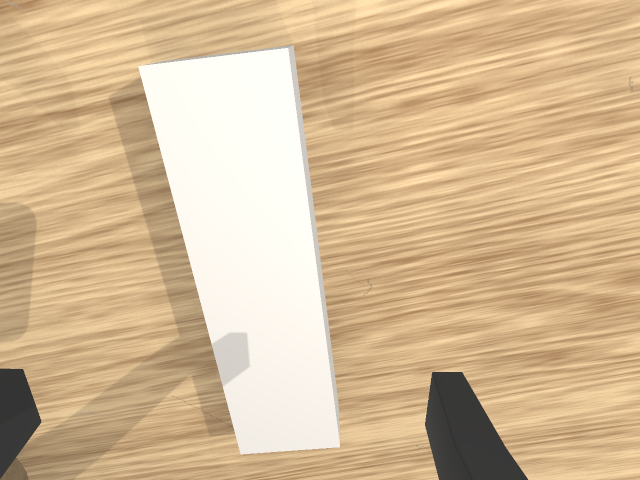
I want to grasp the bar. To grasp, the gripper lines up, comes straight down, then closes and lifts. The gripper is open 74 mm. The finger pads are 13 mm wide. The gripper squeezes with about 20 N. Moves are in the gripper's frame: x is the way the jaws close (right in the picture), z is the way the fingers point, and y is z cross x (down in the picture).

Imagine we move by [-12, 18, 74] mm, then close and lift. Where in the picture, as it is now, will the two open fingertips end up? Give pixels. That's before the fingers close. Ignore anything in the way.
[136, 280] and [345, 281]

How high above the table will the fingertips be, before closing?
9 mm

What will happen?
It's held firmly, and lifts cleanly.

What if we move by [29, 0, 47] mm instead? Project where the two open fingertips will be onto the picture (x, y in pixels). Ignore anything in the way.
[231, 274] and [495, 276]

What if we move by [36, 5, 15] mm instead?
[238, 366] and [573, 368]

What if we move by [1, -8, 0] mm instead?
[26, 361] and [439, 364]

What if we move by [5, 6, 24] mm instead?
[118, 341] and [426, 343]

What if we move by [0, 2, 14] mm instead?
[73, 357] and [415, 359]
